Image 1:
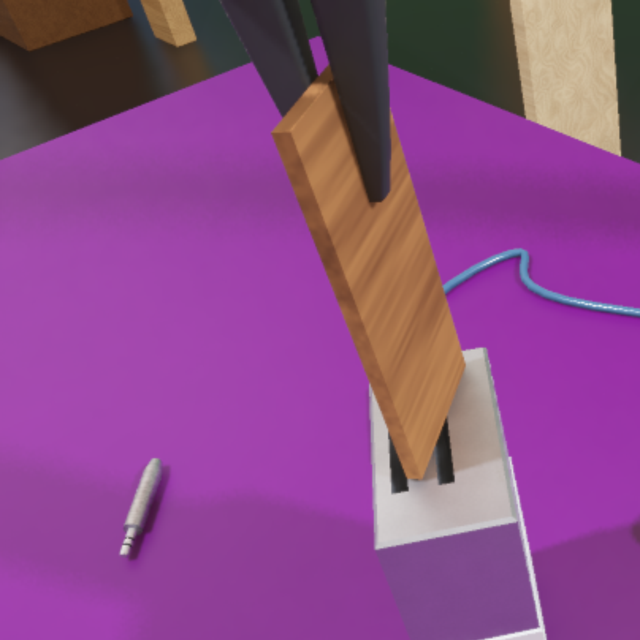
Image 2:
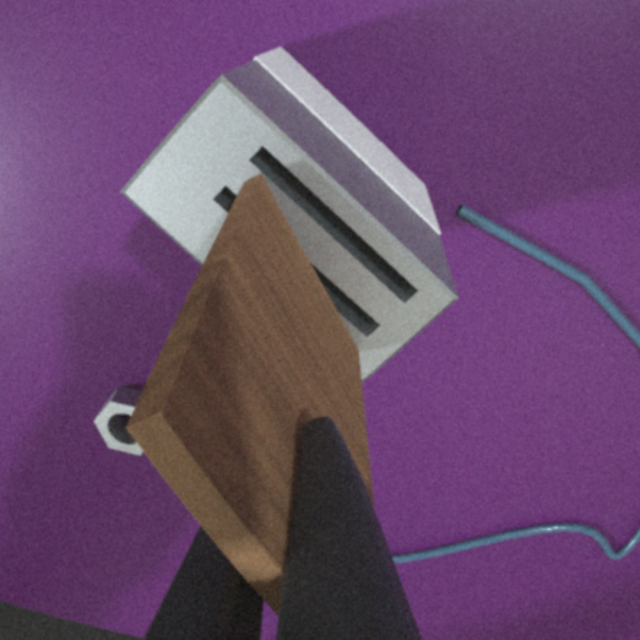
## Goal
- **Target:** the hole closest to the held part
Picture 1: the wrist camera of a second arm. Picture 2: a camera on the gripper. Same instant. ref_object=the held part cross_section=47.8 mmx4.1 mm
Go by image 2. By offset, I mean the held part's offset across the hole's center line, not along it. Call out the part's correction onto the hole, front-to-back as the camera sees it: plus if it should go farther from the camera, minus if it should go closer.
-1 mm
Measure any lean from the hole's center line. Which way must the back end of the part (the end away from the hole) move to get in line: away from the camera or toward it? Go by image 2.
Away from the camera
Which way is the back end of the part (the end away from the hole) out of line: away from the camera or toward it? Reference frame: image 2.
Toward it
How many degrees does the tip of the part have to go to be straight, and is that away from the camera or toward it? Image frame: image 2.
2°, toward the camera
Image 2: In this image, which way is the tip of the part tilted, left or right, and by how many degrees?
Left, 3 degrees
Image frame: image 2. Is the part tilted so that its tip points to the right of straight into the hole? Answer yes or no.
no
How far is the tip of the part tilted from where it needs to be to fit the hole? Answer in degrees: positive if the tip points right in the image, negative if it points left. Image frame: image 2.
-3°
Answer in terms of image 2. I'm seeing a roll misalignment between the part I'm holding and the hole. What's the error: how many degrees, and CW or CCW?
19° CW
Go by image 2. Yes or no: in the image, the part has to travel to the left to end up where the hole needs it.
Yes
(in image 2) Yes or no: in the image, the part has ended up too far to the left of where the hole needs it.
No
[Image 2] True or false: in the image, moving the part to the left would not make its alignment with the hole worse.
True
